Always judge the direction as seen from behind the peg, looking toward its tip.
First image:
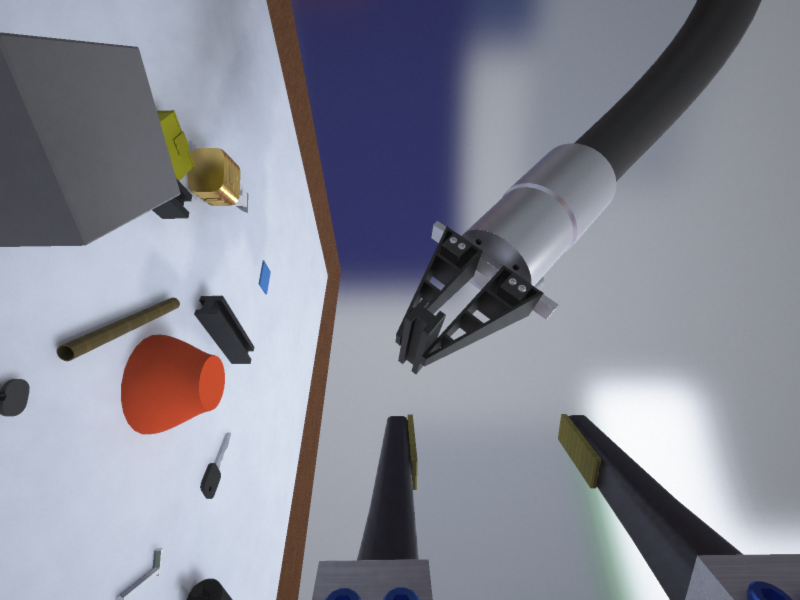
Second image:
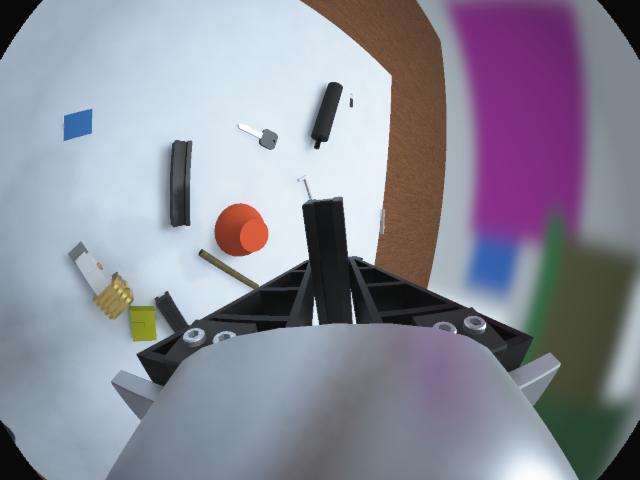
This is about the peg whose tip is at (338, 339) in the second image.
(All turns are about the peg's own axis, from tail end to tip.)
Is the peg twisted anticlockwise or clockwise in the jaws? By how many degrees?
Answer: clockwise, 4 degrees
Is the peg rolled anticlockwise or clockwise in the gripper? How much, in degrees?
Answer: clockwise, 4 degrees
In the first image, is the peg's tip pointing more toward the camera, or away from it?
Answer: toward
